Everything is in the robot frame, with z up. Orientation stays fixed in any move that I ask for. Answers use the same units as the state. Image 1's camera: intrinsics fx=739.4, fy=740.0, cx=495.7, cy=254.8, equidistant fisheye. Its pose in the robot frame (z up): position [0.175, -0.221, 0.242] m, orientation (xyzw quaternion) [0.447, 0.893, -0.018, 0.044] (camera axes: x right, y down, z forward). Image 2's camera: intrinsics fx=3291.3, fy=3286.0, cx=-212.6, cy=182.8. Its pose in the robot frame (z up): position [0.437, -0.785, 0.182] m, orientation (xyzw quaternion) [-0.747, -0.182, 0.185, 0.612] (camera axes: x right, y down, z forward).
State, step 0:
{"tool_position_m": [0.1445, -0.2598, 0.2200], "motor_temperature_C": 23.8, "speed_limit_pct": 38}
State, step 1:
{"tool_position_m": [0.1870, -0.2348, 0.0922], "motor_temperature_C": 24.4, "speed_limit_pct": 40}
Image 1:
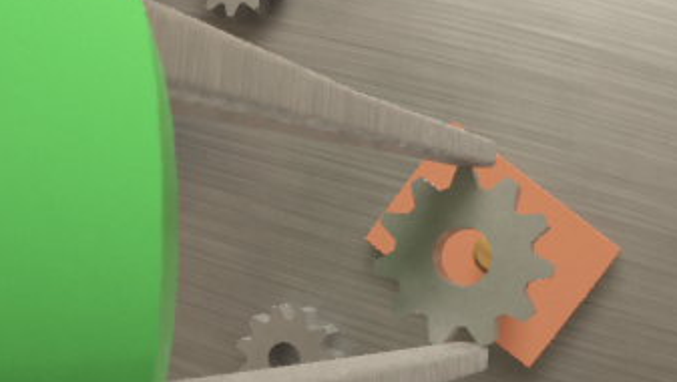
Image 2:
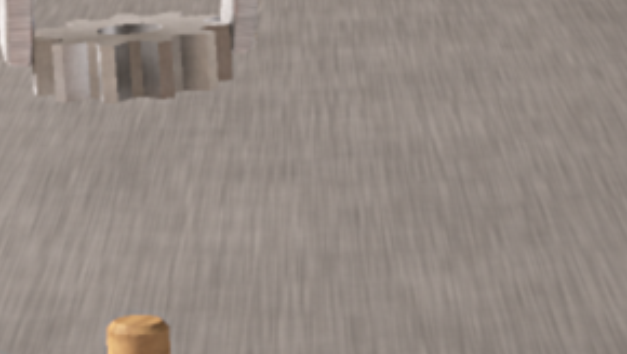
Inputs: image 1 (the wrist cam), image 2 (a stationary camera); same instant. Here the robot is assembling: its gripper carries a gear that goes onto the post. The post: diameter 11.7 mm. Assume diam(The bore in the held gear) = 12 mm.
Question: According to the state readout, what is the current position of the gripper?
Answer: [0.1870, -0.2348, 0.0922]
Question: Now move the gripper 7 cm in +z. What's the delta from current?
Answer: [0.0000, 0.0000, 0.0700]
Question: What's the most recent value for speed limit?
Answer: 40%
